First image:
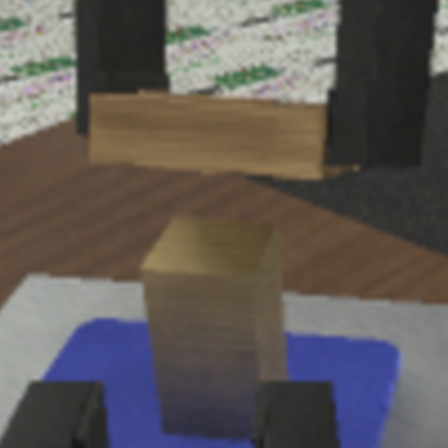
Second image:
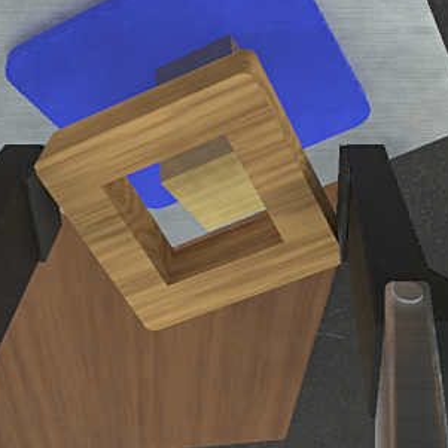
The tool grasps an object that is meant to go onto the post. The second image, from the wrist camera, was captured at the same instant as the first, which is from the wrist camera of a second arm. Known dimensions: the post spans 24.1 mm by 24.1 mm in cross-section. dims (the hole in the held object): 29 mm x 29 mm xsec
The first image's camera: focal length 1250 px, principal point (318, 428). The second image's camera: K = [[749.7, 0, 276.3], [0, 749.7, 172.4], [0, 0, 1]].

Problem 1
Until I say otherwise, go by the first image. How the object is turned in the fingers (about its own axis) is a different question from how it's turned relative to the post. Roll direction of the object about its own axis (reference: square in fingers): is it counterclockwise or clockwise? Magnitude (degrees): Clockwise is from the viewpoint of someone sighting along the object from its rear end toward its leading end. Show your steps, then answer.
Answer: Across its leading end, its midline runs from (130, 155) to (346, 172)
Square in the fingers, that would run from (156, 153) to (325, 175)
So it's rolled about 25° counterclockwise
=> 25° counterclockwise

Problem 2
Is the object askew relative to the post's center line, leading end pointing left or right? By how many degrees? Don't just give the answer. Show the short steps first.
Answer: Leading end at (236, 164)
10 mm back along its center line: (238, 117)
If it were straight, that would be at (232, 120)
The difference has a component of 5.9 px right
At about 4.6 px/mm, that's 5.9 / 4.6 = 1.3 mm
Its rear end leans asin(1.3 / 10) = 7° that way, so its leading end points left
=> 7° left

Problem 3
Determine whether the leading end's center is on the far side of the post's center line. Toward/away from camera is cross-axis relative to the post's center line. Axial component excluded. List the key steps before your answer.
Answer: The first image: leading end at (236, 164), post at (211, 245)
The second image: leading end at (200, 182), post at (226, 190)
Let g be the gap along the axis, d the offset away from the first image's camera, and s the offset to the right in the first image
s ≈ 7.1 mm
In the first image it looks 17.2 mm out along the axis: 0.89 g + 0.46 d - 0.01 s = 17.2
In the second image it looks -2.7 mm out along the axis: 0.77 g - 0.48 d - 0.42 s = -2.7
Solving: g = 10.8 mm, d = 16.7 mm
=> Yes

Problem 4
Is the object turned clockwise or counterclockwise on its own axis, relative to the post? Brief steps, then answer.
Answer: Across its leading end, its midline runs from (130, 155) to (346, 172)
Matched to the post, that would run from (128, 155) to (347, 172)
So it's rolled about 2° clockwise
=> Clockwise

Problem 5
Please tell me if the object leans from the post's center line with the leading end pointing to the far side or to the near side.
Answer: Near side

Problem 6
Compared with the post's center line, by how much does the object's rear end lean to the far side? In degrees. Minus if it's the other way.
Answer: +19

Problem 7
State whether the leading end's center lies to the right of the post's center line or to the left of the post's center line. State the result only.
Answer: Right

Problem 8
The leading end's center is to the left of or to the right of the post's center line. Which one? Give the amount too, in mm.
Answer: 7.1 mm right

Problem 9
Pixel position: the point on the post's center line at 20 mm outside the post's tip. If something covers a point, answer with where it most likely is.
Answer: (202, 158)

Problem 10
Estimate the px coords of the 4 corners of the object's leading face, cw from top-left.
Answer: (84, 161), (168, 150), (369, 165), (319, 181)

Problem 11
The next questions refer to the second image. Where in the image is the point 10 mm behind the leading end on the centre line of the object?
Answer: (196, 205)

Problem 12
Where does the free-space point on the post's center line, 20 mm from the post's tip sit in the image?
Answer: (234, 254)

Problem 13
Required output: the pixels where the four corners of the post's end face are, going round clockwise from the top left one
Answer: (160, 183), (246, 145), (288, 198), (208, 230)

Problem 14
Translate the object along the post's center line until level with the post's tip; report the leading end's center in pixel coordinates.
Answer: (196, 148)

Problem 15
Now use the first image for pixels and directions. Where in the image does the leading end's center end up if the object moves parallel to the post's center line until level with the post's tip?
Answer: (240, 208)

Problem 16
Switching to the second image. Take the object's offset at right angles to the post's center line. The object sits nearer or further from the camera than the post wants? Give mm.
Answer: Nearer, 17.1 mm.

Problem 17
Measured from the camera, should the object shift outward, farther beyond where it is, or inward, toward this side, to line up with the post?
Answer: Outward

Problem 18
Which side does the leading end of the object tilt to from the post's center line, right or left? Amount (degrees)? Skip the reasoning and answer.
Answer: 7° right

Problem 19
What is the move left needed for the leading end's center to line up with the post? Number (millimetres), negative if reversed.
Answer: -6.0
